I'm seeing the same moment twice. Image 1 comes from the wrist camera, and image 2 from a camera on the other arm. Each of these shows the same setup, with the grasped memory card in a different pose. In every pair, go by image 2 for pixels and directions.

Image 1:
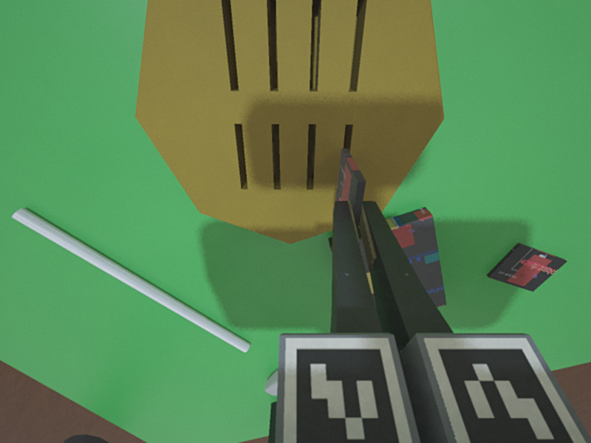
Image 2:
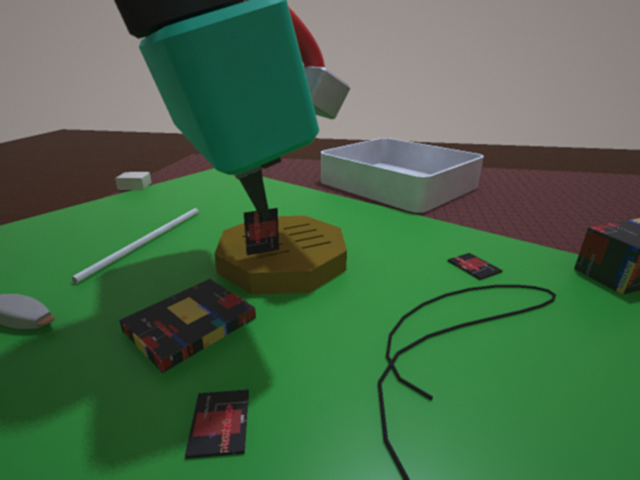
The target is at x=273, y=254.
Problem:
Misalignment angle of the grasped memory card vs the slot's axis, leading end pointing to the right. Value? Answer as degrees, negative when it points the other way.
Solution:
0
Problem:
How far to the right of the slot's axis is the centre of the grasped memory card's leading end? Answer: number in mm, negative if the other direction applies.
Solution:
-7
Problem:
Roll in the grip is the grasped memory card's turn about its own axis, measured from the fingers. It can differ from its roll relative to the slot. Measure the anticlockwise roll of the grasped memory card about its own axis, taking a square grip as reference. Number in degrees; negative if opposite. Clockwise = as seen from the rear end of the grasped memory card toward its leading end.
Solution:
-1
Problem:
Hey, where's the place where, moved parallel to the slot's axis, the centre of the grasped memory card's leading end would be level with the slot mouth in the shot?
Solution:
x=263, y=255
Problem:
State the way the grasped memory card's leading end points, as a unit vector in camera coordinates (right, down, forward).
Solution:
[0.00, 0.91, 0.41]

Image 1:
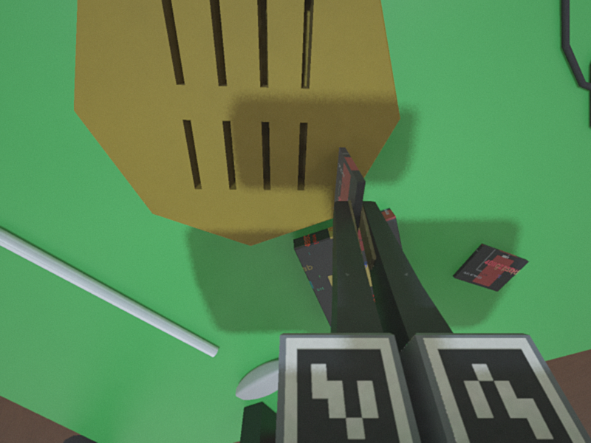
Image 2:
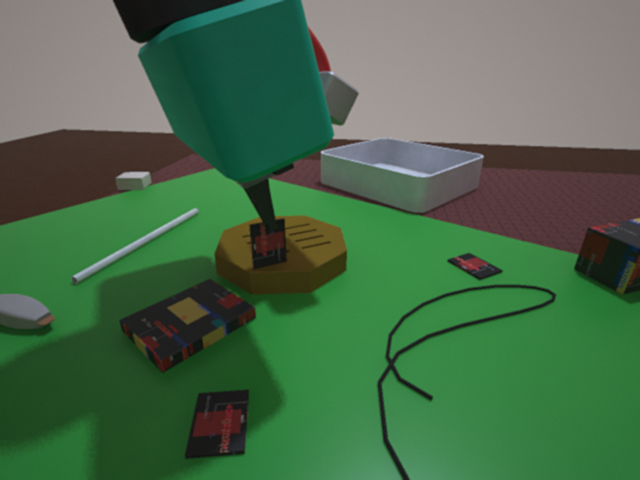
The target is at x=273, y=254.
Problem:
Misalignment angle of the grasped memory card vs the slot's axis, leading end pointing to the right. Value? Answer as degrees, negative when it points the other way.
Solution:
1
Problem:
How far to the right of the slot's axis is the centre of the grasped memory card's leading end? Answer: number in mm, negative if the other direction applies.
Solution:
-3
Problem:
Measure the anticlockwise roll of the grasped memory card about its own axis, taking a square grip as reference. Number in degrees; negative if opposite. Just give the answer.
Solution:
-1
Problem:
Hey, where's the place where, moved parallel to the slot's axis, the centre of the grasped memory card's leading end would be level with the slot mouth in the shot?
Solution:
x=270, y=265
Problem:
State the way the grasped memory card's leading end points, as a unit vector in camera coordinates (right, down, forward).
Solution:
[0.02, 0.92, 0.40]

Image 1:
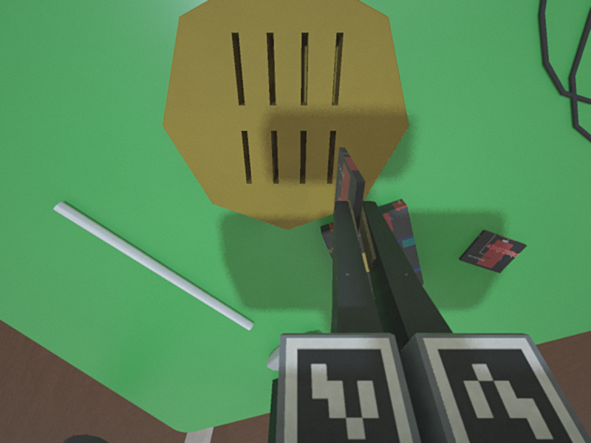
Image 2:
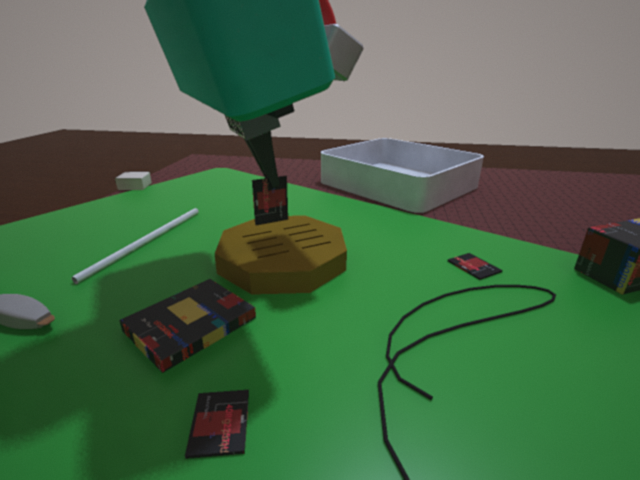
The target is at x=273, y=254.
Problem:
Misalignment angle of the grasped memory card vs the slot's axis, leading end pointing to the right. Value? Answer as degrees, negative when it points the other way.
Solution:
0
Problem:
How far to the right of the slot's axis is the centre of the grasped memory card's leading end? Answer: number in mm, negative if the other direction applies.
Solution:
0
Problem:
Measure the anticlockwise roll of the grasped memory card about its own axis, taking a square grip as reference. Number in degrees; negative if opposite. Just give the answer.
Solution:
0
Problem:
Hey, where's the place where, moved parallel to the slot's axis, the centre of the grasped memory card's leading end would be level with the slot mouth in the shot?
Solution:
x=273, y=254
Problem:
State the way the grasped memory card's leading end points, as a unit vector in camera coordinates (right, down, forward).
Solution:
[0.00, 0.90, 0.43]

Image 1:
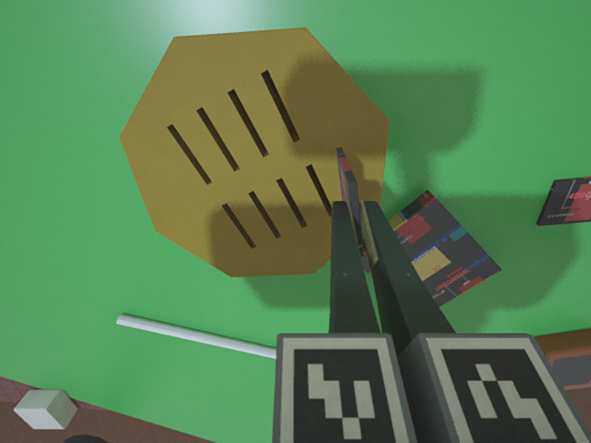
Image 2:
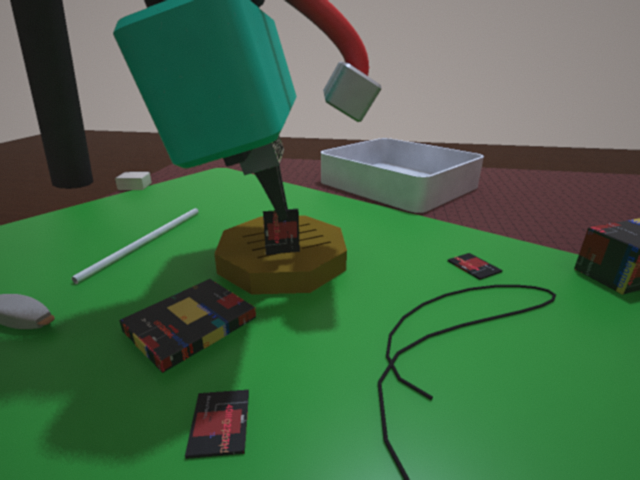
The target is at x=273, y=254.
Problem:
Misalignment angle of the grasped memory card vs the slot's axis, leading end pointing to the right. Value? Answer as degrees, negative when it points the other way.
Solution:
1
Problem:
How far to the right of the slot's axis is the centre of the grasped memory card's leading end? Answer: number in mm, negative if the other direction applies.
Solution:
7
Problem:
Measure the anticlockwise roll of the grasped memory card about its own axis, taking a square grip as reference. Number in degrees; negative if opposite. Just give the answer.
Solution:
12
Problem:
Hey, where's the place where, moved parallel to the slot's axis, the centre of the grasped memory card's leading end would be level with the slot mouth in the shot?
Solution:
x=283, y=259
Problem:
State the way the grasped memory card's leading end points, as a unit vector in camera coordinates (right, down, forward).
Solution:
[0.02, 0.91, 0.41]

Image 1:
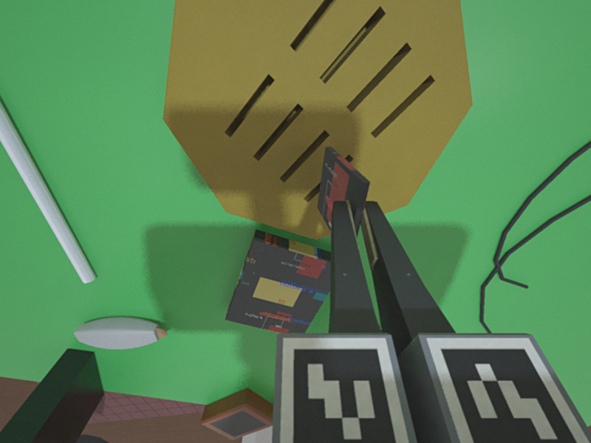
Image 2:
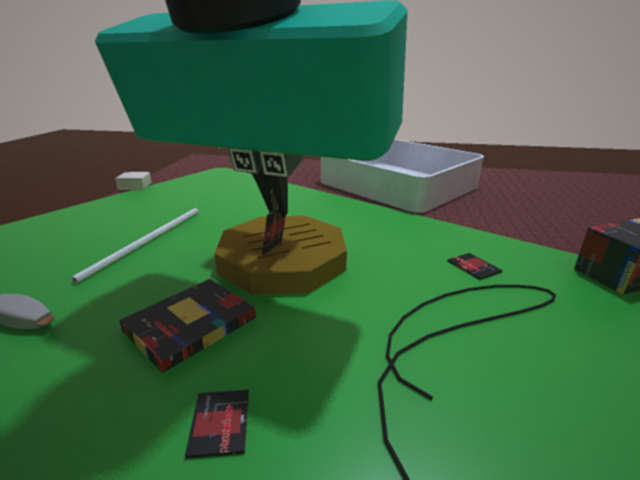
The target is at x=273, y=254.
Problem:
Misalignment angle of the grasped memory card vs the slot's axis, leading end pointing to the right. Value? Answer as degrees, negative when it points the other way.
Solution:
-9
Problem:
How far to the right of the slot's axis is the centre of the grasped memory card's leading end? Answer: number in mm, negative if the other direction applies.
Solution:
-1
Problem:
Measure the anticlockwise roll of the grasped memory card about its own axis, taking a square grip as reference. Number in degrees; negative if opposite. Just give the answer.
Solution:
-5
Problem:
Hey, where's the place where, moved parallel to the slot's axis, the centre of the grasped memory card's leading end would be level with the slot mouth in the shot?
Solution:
x=272, y=252
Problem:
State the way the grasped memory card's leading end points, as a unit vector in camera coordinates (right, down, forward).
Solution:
[-0.17, 0.84, 0.51]

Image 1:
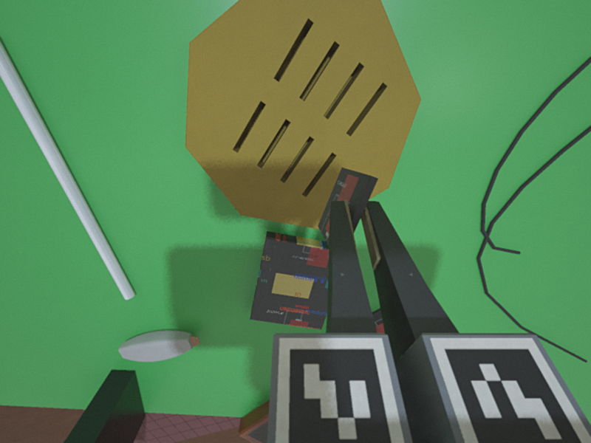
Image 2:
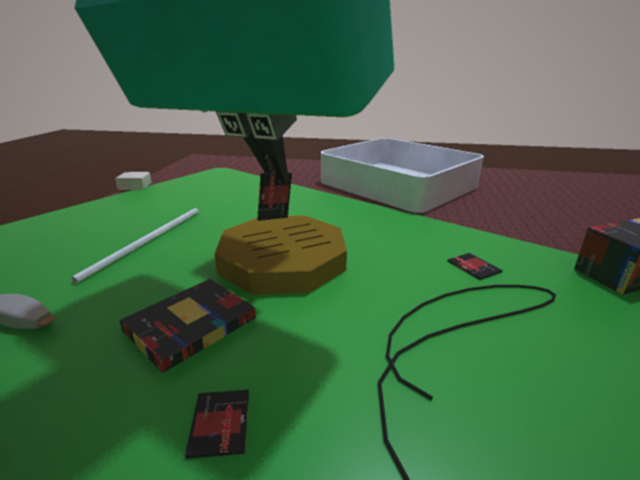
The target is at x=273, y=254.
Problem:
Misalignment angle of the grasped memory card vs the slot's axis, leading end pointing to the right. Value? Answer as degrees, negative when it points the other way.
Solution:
-7
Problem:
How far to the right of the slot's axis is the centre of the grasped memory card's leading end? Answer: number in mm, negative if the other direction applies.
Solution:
1
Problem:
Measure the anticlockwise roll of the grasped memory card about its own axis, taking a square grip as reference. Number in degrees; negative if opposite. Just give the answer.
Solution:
-21
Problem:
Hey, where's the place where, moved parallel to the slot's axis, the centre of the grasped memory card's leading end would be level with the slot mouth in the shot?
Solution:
x=274, y=255
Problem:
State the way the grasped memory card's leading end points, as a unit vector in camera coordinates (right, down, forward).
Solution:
[-0.11, 0.94, 0.32]
